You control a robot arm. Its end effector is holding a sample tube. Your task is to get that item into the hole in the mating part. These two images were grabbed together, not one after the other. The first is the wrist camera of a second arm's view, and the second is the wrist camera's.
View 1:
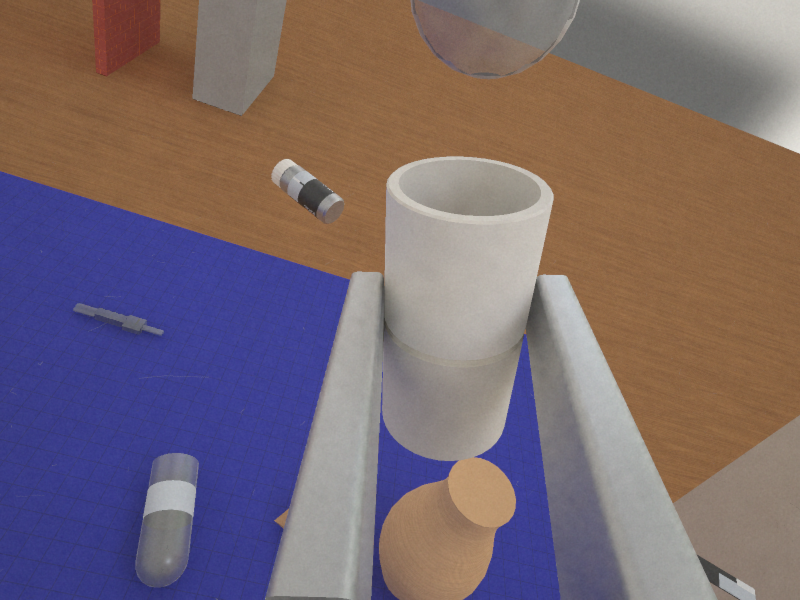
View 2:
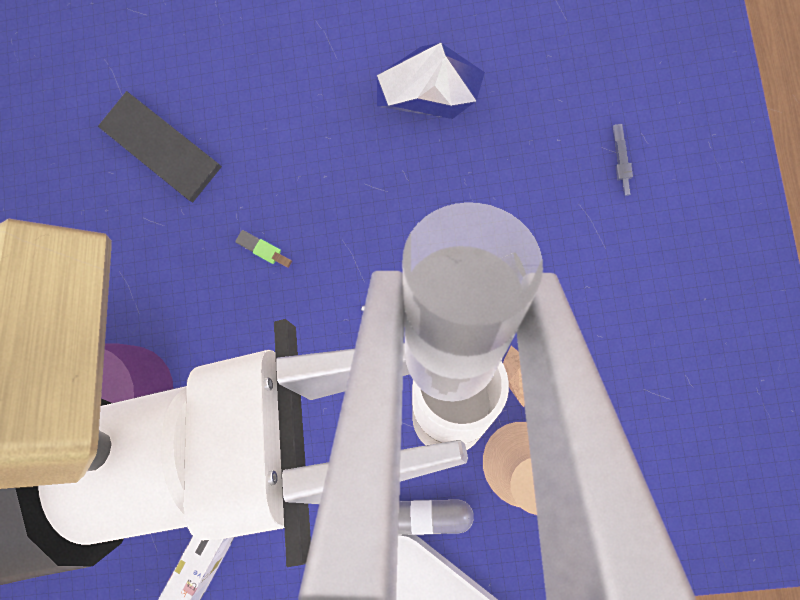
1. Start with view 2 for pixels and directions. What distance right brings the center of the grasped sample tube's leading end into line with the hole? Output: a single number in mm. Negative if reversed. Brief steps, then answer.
Tip at (448, 367), hole at (460, 382)
Gap along the axis ≈ 20.2 mm
Pushed straight in, it lands at (444, 384)
Its miss has a component of 16.6 px left
Scale that way ≈ 3.11 px/mm
Offset = 16.6 / 3.11 = 5.3 mm
So: 5.3

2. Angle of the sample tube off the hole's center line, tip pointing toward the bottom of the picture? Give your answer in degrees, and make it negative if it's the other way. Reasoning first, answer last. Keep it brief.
Tip at (448, 367)
50 mm back along its center line: (464, 294)
If it were straight, that would be at (464, 299)
The difference has a component of 5.1 px toward the top of the picture
At about 4.64 px/mm, that's 5.1 / 4.64 = 1.1 mm
Its rear end leans asin(1.1 / 50) = 1° that way, so its tip points toward the bottom of the picture
So: 1

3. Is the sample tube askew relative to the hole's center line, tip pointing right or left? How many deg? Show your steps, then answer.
Tip at (448, 367)
50 mm back along its center line: (464, 294)
If it were straight, that would be at (464, 299)
The difference has a component of 0.4 px right
At about 5.05 px/mm, that's 0.4 / 5.05 = 0.1 mm
Its rear end leans asin(0.1 / 50) = 0° that way
So: 0°

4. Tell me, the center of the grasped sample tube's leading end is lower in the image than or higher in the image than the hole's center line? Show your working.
Tip at (448, 367), hole at (460, 382)
Gap along the axis ≈ 20.2 mm
Pushed straight in, it lands at (444, 384)
Its miss has a component of 2.2 px toward the bottom of the picture
Scale that way ≈ 3.06 px/mm
Offset = 2.2 / 3.06 = 0.7 mm
So: lower

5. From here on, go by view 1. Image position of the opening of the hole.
(469, 184)

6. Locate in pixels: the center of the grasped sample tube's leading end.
(485, 75)

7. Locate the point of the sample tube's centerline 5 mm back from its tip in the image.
(489, 40)

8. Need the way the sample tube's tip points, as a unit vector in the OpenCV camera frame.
[-0.01, 0.82, 0.57]

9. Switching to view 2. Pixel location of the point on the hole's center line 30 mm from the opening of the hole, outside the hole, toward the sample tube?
(470, 355)

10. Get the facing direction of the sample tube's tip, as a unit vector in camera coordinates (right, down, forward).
[0.02, 0.41, 0.91]

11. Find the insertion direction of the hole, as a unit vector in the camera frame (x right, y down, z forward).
[0.02, 0.39, 0.92]

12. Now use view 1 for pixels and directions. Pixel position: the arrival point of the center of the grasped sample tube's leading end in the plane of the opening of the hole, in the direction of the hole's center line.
(471, 196)
